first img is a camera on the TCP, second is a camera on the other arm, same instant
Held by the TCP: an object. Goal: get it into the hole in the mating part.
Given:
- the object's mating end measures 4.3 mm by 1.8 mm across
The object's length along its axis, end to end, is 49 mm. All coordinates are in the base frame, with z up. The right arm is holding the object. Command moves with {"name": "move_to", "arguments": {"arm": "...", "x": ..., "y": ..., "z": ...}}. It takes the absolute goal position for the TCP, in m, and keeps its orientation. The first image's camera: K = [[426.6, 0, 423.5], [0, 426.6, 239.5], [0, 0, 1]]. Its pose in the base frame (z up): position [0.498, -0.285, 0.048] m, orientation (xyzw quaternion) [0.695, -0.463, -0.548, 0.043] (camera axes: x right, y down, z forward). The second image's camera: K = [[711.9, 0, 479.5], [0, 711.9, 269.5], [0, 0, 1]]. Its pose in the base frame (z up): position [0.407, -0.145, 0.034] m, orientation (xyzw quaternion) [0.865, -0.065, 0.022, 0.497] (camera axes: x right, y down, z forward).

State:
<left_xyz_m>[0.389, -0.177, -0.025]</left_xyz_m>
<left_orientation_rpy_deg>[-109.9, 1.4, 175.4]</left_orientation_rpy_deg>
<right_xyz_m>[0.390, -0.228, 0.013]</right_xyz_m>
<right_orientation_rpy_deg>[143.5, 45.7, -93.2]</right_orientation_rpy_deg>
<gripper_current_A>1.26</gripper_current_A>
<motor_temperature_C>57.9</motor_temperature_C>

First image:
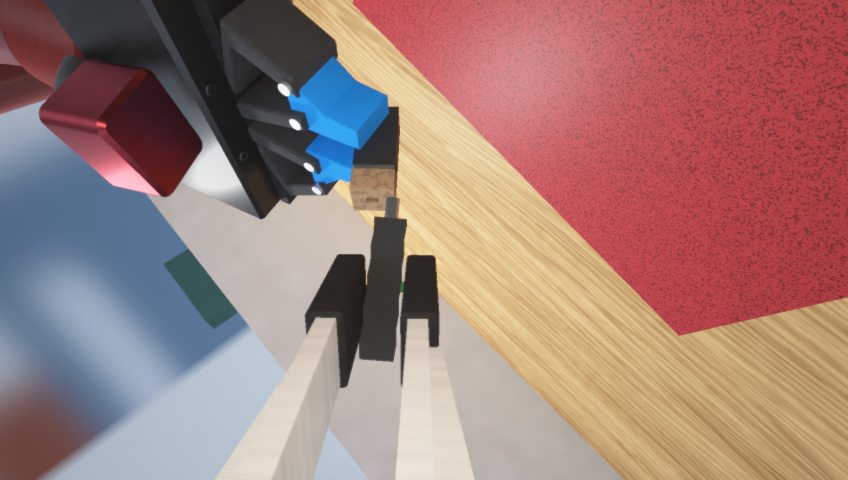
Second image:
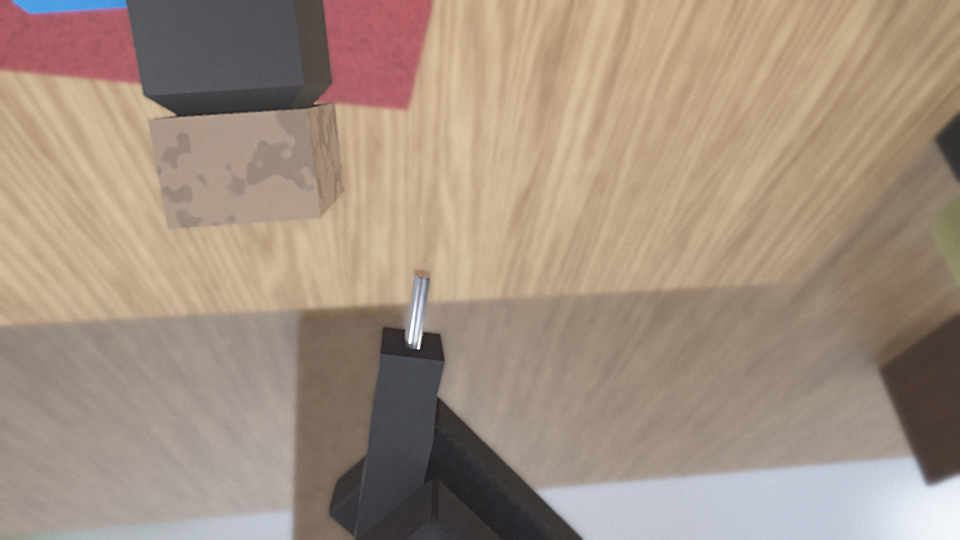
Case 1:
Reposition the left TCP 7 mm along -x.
{"name": "move_to", "arguments": {"arm": "left", "x": 0.382, "y": -0.177, "z": -0.025}}
